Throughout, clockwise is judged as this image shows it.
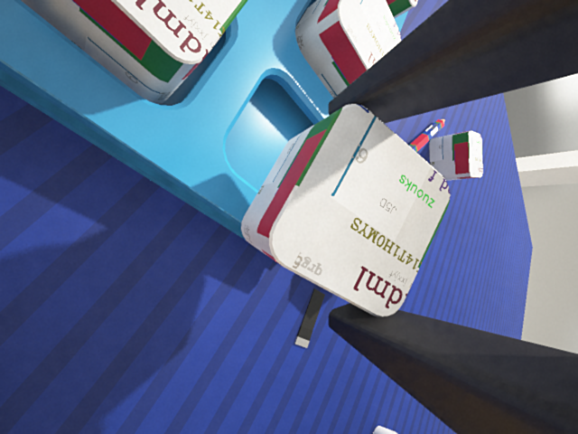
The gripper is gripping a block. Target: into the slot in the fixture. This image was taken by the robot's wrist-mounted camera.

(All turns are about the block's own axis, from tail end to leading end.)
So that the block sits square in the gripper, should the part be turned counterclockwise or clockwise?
Counterclockwise
